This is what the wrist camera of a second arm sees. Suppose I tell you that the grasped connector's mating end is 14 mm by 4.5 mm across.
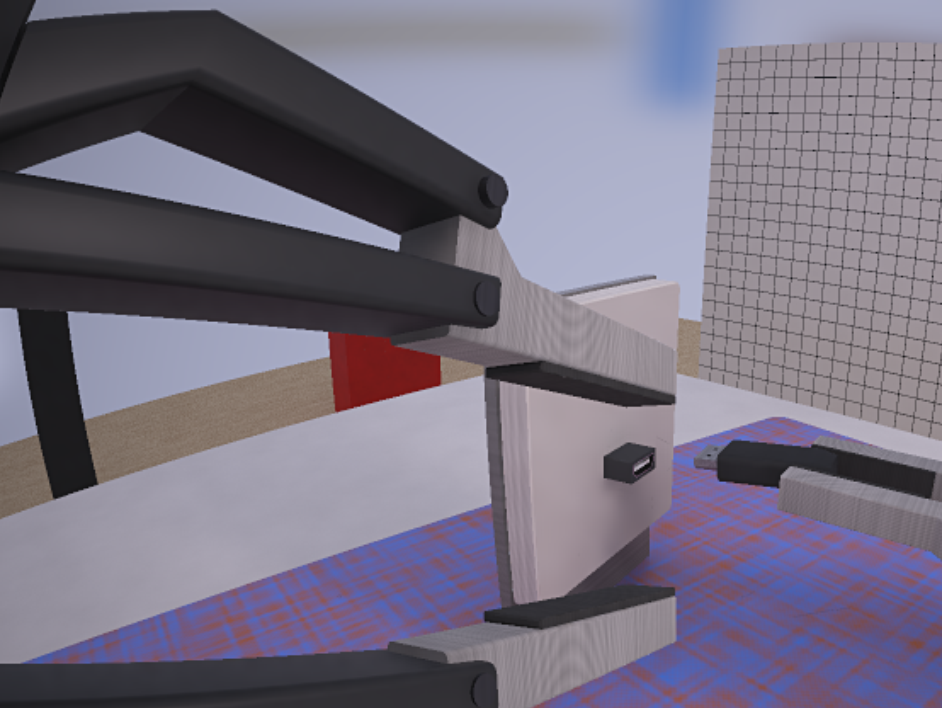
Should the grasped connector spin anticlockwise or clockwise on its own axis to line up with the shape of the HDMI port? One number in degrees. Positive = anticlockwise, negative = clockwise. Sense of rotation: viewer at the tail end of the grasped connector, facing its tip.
-2
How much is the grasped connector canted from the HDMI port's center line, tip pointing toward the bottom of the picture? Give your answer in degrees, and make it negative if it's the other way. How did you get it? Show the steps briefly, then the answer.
Tip at x=700, y=457
30 mm back along its center line: x=784, y=466
If it were straight, that would be at x=783, y=474
The difference has a component of 8.2 px toward the top of the picture
At about 3.01 px/mm, that's 8.2 / 3.01 = 2.7 mm
Its tail end leans asin(2.7 / 30) = 5° that way, so its tip points toward the bottom of the picture
Final answer: +5
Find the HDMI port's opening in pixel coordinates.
x=643, y=465
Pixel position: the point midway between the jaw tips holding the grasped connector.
x=800, y=470
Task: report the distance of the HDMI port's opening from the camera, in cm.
26.0 cm
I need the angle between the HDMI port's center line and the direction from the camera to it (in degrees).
64 deg
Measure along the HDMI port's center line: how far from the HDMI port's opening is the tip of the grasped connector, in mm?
20.3 mm
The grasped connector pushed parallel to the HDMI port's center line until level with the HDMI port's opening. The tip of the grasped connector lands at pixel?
x=649, y=446
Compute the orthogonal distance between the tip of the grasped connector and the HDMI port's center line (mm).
7.1 mm
